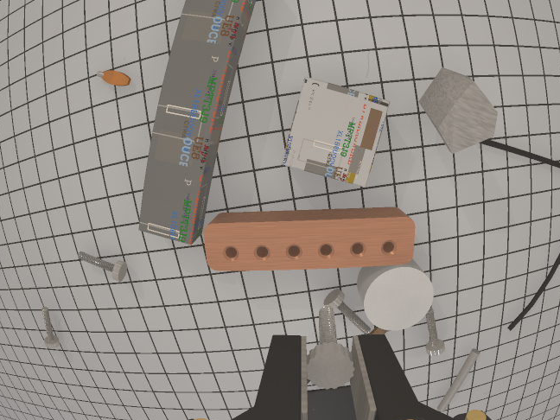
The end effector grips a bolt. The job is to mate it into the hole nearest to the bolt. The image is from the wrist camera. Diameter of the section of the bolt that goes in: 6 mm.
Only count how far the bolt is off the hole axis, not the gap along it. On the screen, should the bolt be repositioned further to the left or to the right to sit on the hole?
It should be repositioned further to the right.
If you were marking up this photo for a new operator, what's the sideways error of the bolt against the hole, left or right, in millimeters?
Left, 4 mm
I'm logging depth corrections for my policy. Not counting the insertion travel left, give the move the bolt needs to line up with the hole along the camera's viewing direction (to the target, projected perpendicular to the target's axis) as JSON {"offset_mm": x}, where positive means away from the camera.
{"offset_mm": -2}
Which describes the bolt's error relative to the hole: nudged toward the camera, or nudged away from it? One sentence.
It's nudged away from the camera.
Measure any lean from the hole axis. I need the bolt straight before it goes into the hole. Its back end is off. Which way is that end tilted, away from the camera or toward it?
Toward the camera.
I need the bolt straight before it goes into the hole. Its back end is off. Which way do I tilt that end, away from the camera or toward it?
Away from the camera.
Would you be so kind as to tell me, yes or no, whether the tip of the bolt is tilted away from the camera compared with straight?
Yes
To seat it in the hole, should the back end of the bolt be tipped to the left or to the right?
right
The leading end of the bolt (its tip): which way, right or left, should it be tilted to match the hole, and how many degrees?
Left, 2°
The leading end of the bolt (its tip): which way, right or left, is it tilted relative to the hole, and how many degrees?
Right, 2°
